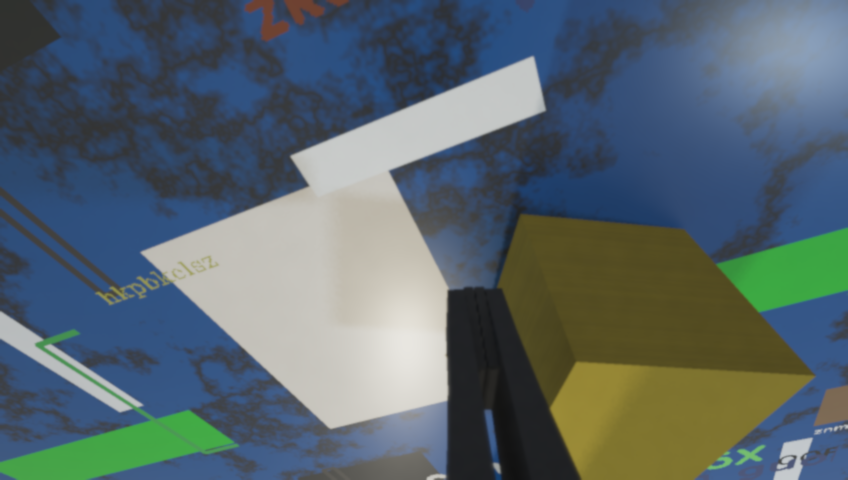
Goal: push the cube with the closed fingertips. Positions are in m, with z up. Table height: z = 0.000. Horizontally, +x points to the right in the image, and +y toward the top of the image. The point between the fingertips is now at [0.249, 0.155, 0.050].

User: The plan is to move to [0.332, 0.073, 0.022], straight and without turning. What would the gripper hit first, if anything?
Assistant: The cube

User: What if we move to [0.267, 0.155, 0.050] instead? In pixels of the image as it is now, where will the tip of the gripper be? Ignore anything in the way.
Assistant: [541, 306]

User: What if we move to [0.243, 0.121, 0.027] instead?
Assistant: [437, 327]

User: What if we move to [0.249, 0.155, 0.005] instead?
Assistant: [456, 207]

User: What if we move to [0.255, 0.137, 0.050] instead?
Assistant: [488, 353]

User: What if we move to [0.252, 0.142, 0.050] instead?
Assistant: [476, 340]

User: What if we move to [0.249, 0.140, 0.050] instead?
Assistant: [464, 345]

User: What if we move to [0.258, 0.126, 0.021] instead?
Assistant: [480, 303]

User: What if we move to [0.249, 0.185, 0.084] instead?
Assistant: [518, 339]
